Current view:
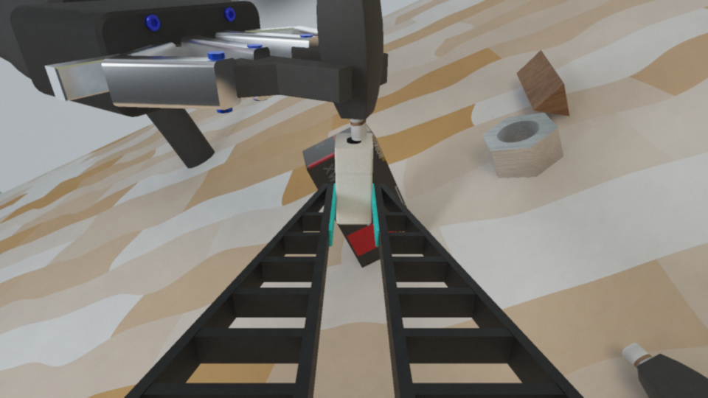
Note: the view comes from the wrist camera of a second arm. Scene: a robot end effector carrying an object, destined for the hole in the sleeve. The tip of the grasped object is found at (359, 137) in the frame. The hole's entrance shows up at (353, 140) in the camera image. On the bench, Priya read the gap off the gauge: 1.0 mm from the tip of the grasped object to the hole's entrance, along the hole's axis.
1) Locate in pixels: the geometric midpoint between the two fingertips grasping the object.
(365, 76)

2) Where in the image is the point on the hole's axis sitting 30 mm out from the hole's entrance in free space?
(353, 43)

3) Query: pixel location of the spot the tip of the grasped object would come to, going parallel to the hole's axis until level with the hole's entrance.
(359, 140)

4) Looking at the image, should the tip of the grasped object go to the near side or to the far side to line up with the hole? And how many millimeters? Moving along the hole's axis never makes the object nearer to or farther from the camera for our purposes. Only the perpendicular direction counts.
near side, 0.3 mm

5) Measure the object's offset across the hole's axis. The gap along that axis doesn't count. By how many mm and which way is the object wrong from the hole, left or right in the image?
1.8 mm right

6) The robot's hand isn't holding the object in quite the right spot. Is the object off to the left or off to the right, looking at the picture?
It's off to the right.

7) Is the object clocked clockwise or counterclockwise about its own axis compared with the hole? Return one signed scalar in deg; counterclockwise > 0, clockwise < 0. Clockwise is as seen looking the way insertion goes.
-22

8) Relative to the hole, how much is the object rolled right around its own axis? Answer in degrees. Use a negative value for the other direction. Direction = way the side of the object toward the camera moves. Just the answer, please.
-22

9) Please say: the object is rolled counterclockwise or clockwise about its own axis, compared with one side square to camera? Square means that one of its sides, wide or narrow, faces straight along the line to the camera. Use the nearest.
clockwise

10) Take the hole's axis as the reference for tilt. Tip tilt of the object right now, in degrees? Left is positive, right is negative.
-4°

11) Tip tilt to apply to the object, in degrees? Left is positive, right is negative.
+4°

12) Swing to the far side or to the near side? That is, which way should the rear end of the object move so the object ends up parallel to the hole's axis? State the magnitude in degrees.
far side, 2°
